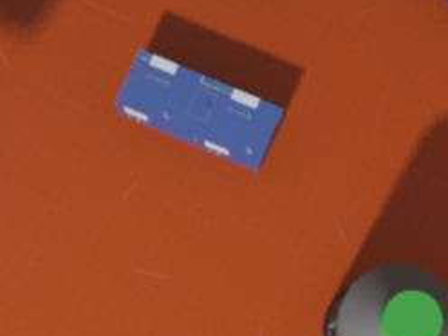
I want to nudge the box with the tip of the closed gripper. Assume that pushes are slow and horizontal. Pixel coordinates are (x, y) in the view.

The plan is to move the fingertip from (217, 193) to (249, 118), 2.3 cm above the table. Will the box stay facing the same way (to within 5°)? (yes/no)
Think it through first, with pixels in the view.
In the view, it goes mostly up.
The center of mass is at (199, 111).
The push's line passes right of the center of mass.
Pushing up, right of the center of mass, turns it counterclockwise.
Answer: no
